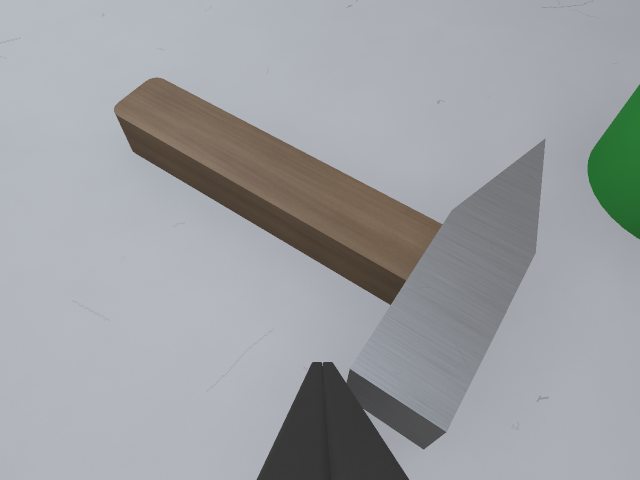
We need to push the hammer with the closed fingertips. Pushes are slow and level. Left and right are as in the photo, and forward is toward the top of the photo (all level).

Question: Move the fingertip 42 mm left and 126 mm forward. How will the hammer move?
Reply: It slides, and turns clockwise by about 20° (seen from above).

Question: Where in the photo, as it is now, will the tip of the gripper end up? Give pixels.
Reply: (229, 108)

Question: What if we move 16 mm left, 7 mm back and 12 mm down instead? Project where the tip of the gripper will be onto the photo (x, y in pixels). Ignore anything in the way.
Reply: (273, 417)

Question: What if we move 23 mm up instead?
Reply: (323, 362)

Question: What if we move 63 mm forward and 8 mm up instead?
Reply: (322, 211)

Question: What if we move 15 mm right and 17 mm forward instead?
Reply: (366, 334)
